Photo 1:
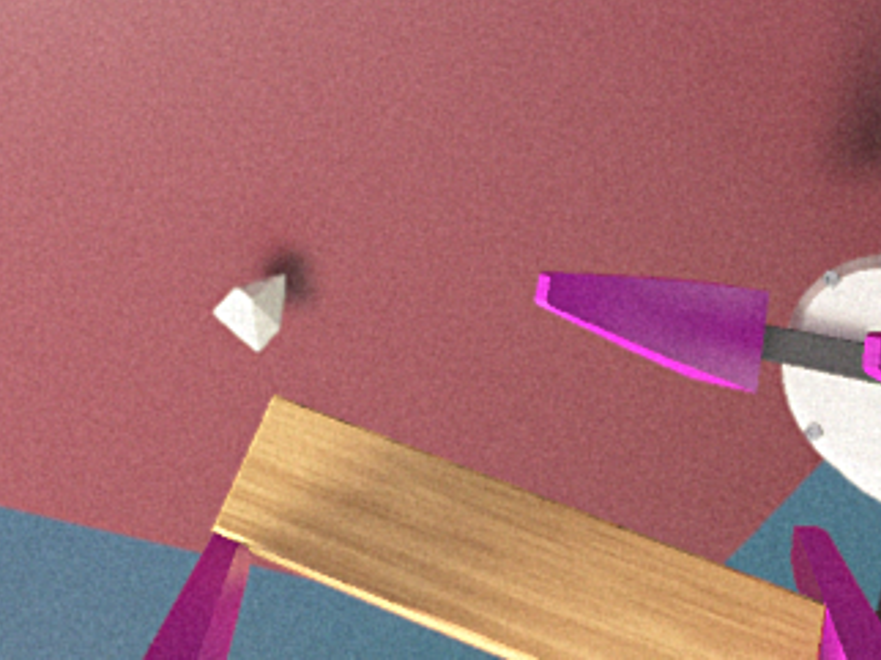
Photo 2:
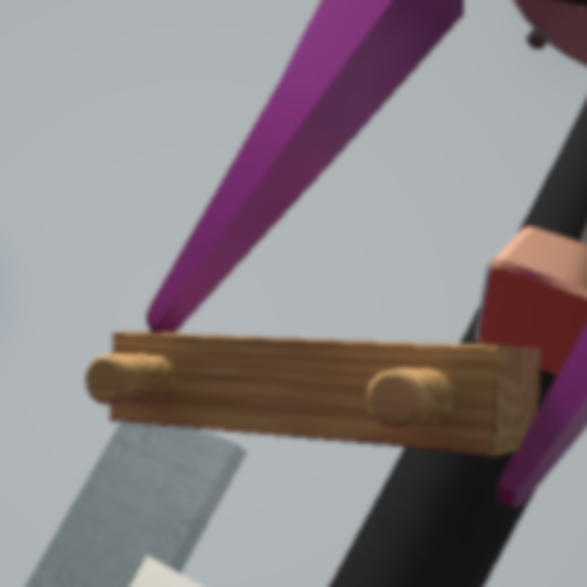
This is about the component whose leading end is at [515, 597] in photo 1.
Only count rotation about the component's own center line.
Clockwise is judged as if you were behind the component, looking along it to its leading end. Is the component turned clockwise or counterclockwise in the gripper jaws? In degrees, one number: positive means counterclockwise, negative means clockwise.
-19.5
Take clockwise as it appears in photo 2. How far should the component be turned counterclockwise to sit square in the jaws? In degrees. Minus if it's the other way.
-19.5
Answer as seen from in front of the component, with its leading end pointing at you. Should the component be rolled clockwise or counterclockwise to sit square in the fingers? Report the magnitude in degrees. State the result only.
19.5° clockwise
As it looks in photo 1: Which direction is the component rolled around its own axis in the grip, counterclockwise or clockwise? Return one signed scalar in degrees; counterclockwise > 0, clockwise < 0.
-19.5
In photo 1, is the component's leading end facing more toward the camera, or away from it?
away
